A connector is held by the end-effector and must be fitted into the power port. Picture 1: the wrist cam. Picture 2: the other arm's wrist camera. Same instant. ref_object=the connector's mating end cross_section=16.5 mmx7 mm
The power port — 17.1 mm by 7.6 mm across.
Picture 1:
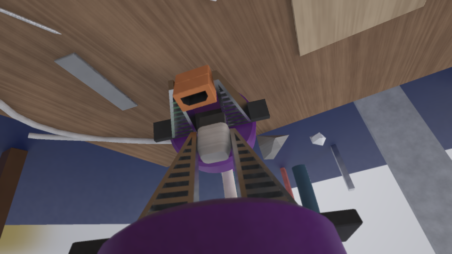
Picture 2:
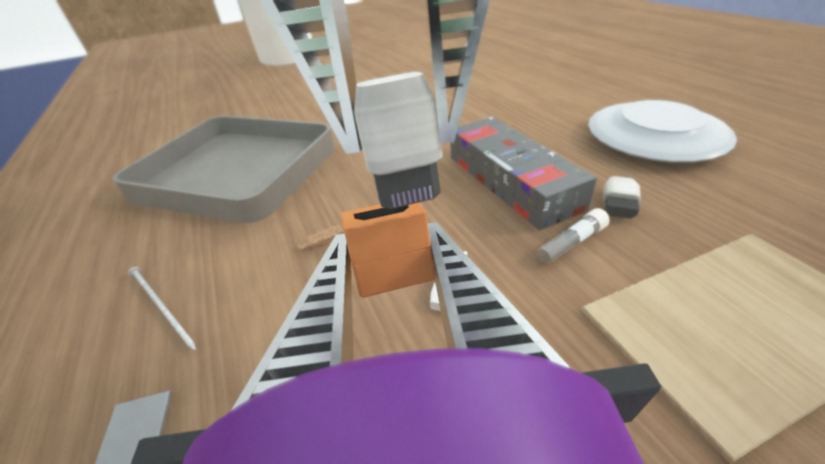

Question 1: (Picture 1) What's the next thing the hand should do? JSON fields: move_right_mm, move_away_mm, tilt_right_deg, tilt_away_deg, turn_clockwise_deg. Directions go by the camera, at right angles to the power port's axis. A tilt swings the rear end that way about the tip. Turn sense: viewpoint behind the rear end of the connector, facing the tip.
{"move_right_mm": -11.6, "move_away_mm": -10.2, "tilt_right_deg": 1, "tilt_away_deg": -4, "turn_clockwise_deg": -2}
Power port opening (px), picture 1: (195, 98)
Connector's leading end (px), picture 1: (213, 118)
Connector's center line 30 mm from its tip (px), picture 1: (214, 157)
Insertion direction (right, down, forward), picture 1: [-0.09, -0.72, 0.69]
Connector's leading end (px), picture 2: (410, 199)
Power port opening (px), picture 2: (381, 212)
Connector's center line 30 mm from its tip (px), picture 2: (389, 80)
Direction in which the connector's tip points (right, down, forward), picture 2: [0.15, 0.86, 0.48]
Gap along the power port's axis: 0.007 m
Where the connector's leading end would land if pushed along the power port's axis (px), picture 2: (414, 223)
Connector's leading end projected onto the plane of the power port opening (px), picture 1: (213, 111)
